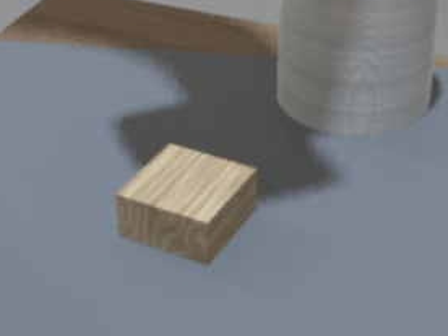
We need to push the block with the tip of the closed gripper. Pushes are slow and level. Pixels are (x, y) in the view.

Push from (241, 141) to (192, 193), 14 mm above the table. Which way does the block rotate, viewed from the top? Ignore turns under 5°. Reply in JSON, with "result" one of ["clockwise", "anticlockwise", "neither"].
{"result": "neither"}
